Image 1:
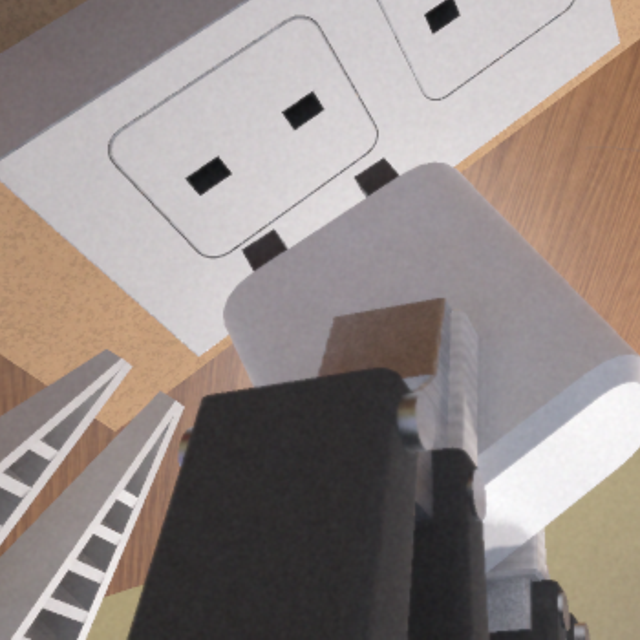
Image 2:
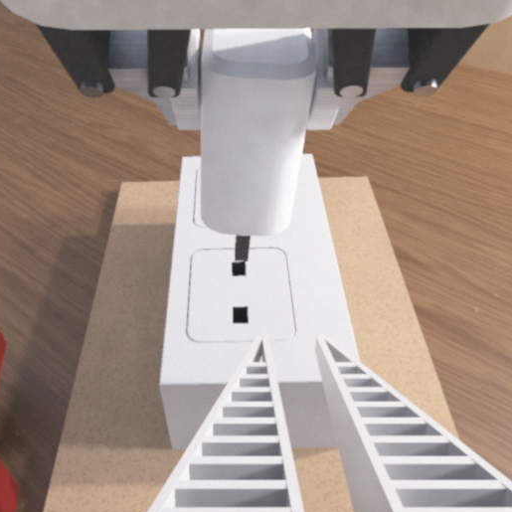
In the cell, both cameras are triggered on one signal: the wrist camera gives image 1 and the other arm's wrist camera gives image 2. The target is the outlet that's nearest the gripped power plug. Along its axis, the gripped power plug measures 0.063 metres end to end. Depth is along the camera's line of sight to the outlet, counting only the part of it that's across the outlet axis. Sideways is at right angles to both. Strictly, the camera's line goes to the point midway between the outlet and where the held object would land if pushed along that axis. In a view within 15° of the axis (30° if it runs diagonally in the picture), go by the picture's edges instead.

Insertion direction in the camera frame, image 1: [-0.55, -0.48, 0.69]

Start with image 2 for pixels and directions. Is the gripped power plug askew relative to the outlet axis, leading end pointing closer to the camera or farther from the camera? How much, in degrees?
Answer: Farther, 3 degrees
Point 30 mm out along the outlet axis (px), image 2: (239, 224)
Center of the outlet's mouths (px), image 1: (257, 143)

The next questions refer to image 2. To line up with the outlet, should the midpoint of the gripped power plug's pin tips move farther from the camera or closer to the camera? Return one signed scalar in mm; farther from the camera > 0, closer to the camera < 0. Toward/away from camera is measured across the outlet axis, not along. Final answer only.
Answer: -1

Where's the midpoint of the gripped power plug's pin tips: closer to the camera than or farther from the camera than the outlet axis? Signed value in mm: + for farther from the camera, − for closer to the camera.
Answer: 1
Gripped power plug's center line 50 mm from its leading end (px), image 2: (254, 78)
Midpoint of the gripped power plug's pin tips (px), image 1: (317, 208)

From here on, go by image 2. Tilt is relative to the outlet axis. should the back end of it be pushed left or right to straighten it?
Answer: left

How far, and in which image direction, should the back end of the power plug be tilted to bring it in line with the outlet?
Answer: 4° to the left

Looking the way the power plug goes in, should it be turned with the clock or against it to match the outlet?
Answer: Against it
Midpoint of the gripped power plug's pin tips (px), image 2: (241, 229)
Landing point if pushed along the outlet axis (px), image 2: (241, 288)
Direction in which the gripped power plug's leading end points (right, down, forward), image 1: [-0.53, -0.55, 0.65]
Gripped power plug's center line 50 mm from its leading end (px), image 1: (469, 422)
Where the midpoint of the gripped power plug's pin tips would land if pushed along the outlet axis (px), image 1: (263, 142)
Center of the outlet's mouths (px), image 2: (239, 290)
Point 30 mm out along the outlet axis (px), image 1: (318, 218)
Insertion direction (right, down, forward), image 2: [0.02, 0.72, 0.70]
